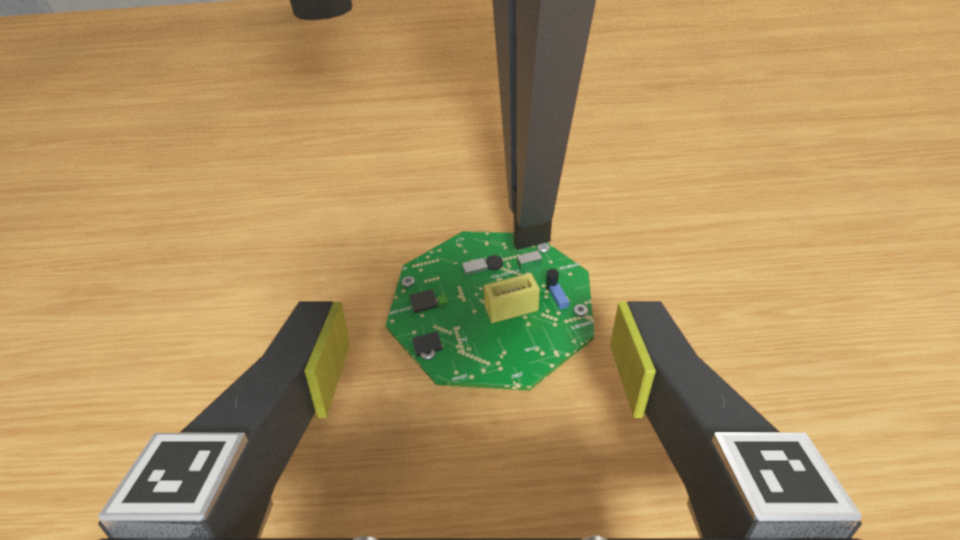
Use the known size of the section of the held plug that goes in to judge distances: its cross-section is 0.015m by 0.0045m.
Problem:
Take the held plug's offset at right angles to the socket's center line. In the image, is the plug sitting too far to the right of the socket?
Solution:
Yes
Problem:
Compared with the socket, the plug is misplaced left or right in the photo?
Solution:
Right
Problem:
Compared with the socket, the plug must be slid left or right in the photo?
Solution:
Left
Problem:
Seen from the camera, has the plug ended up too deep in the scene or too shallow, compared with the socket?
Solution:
Too deep
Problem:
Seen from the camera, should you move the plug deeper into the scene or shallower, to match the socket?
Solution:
Shallower
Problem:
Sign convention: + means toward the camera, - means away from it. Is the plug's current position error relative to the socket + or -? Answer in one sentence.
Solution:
The error is -.
